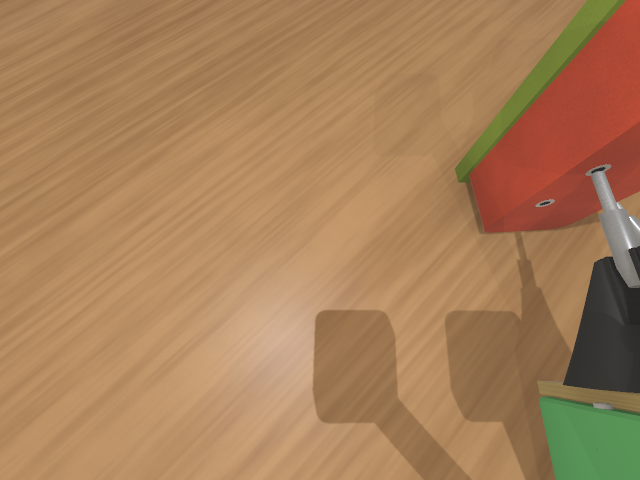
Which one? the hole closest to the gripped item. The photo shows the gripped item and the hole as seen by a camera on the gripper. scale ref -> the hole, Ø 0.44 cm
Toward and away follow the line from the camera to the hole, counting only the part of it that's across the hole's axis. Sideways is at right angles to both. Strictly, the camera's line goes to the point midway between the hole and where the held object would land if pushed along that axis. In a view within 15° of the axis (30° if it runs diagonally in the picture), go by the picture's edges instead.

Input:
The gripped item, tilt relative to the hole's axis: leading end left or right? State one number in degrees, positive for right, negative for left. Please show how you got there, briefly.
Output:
Leading end at (597, 172)
30 mm back along its center line: (623, 243)
If it were straight, that would be at (629, 244)
The difference has a component of 5.8 px left
At about 3.96 px/mm, that's 5.8 / 3.96 = 1.5 mm
Its back end leans asin(1.5 / 30) = 3° that way, so its leading end points right
=> +3
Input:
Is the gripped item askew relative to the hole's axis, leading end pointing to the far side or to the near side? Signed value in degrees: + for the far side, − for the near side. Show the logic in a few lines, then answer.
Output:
If it were straight, the gripped item would be seen about 69° from end-on
It's seen about 64° from end-on
Its back end leans 69 - 64 = 5° to the near side, so its leading end points to the far side
=> +5
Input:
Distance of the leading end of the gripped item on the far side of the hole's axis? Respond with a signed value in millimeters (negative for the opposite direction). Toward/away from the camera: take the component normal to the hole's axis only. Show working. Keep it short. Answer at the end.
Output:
Leading end at (597, 172), hole at (598, 170)
Gap along the axis ≈ 1.2 mm
Pushed straight in, it lands at (595, 170)
Its miss has a component of 0.7 px to the near side
Scale that way ≈ 0.92 px/mm
Offset = 0.7 / 0.92 = 0.8 mm
=> -0.8
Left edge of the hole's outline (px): (590, 172)
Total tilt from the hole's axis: 6°
